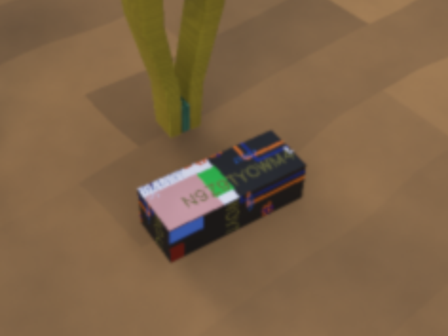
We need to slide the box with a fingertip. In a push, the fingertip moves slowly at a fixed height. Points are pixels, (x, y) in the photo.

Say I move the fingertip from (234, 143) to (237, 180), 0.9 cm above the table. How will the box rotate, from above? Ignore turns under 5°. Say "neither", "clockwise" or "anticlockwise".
clockwise
